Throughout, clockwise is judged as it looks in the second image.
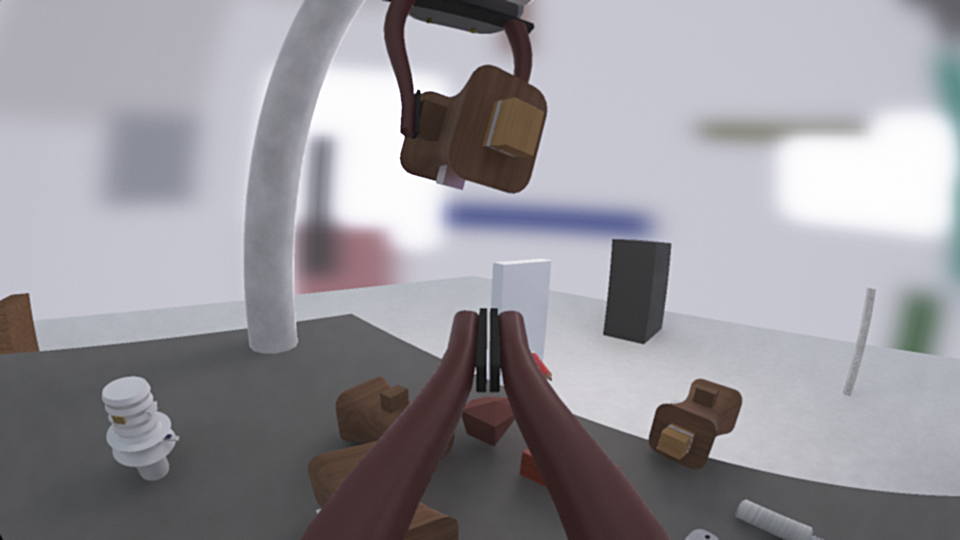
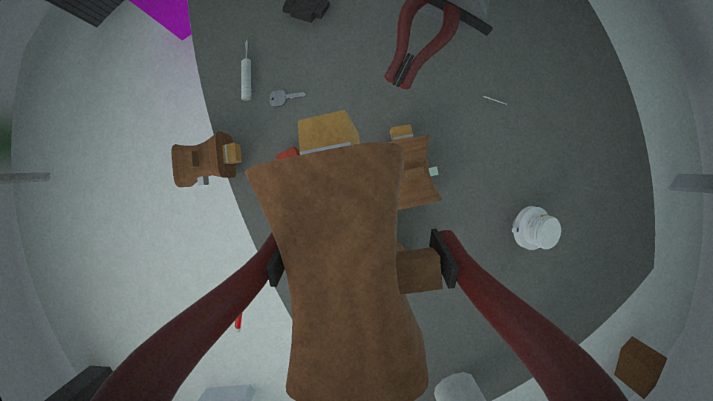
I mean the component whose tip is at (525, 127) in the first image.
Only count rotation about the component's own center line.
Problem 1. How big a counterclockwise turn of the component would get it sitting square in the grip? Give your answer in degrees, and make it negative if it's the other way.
-9
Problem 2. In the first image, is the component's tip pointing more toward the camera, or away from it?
toward
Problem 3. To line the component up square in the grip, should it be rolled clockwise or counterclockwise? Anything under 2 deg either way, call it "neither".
clockwise
